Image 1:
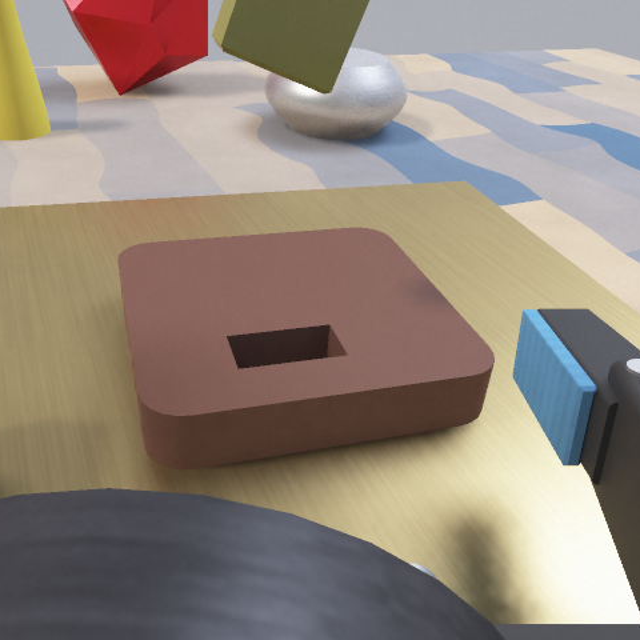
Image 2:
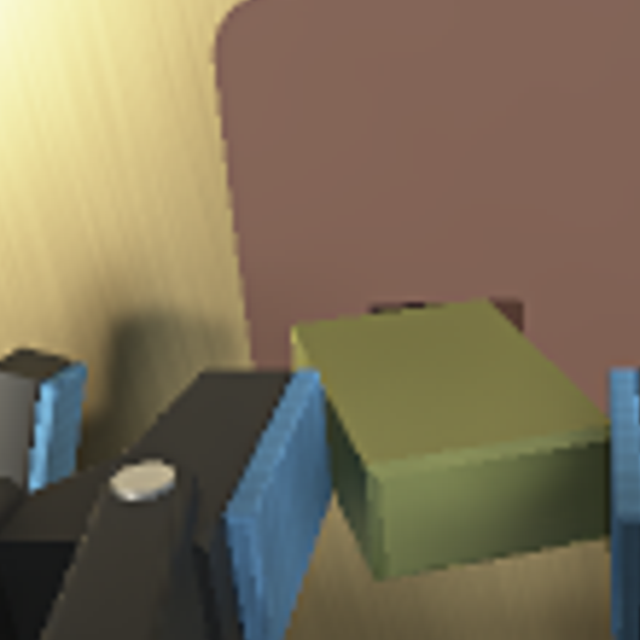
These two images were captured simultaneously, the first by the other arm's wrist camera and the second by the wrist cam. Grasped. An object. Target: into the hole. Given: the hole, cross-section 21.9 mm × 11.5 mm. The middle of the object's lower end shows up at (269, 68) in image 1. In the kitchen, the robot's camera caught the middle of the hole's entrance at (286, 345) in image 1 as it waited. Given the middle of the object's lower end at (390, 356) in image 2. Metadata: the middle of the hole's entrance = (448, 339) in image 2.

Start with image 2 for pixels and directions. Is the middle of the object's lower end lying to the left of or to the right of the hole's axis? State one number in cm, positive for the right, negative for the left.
-0.6

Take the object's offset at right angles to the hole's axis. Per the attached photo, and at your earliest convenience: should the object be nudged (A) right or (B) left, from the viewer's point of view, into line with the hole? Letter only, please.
A

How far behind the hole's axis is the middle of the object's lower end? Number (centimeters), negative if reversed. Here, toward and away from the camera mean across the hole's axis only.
-1.6

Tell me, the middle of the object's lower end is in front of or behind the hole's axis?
In front

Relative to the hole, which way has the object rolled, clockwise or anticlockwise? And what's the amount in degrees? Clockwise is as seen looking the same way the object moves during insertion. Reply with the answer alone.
Clockwise, 2 degrees

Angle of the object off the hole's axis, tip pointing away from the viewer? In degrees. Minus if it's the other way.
8
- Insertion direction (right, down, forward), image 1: [-0.05, 0.82, 0.57]
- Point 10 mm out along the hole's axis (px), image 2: (441, 366)
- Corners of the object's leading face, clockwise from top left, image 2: (298, 329), (476, 305), (478, 381), (305, 407)
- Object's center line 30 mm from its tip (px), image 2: (473, 471)
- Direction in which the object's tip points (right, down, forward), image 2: [-0.36, -0.40, 0.84]
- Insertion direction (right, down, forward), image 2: [0.00, -0.46, 0.89]
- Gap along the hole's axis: 4.8 cm
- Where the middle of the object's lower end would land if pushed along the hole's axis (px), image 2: (437, 226)
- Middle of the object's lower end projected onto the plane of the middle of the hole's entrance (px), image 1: (264, 302)
